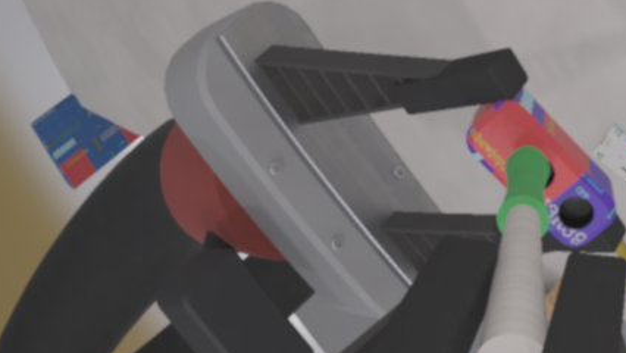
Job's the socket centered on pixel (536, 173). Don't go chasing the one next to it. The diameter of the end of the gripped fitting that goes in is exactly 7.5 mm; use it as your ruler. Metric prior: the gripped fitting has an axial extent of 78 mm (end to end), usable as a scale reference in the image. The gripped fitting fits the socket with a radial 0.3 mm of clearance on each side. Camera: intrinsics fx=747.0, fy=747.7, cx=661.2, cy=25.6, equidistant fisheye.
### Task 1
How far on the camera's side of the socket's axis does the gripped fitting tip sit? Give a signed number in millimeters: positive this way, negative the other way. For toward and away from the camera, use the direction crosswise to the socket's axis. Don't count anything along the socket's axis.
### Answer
+4

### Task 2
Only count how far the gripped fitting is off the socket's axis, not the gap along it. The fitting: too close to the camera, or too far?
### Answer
Too close
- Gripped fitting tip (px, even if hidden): (528, 159)
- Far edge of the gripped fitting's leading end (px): (526, 172)
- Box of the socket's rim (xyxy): [519, 157, 553, 189]
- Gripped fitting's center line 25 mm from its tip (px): (524, 204)
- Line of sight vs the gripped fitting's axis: 20 deg
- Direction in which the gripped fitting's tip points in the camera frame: [-0.14, -0.18, 0.97]
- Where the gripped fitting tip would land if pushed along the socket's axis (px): (528, 155)
